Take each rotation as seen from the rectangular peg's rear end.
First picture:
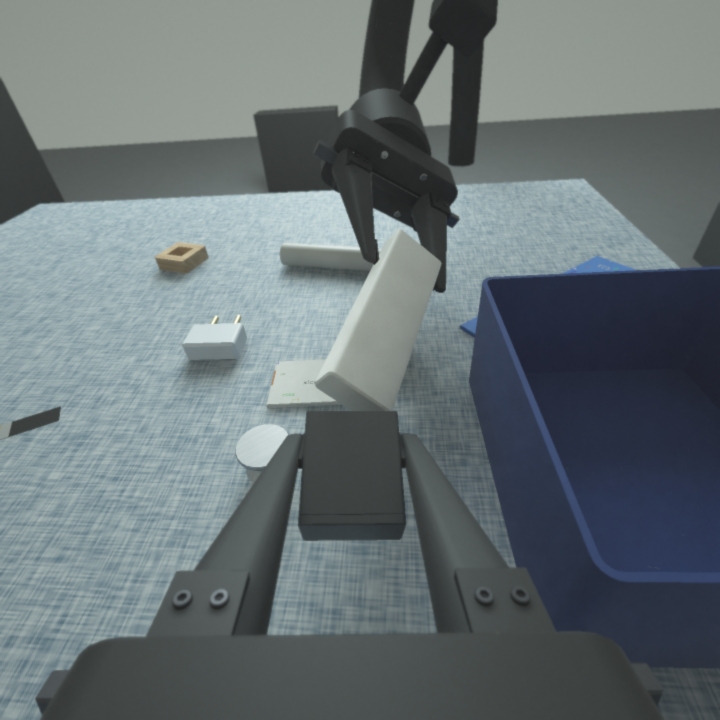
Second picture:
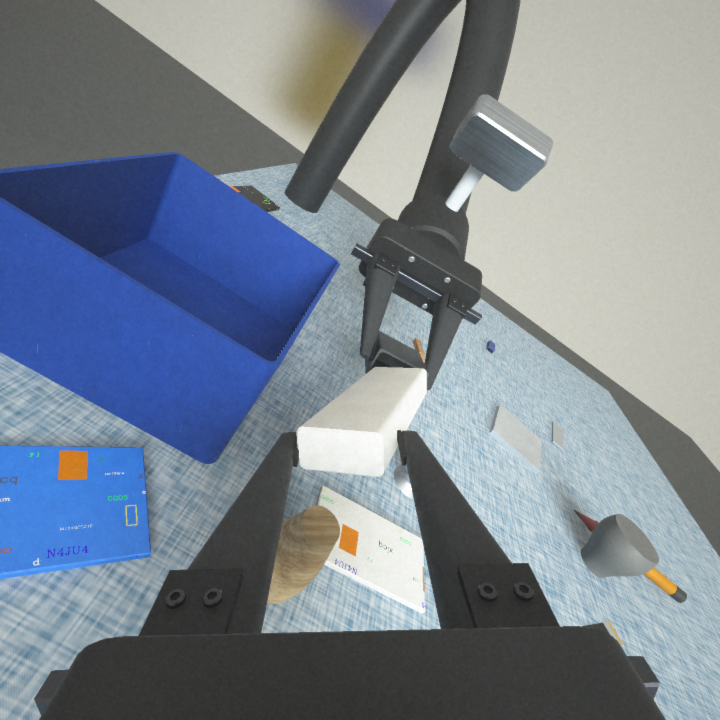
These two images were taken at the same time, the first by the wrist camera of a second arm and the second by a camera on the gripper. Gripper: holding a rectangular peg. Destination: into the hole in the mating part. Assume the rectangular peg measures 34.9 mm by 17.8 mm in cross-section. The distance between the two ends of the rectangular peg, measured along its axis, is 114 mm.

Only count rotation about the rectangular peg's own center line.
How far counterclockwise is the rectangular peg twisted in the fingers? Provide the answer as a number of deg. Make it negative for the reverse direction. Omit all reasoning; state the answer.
2
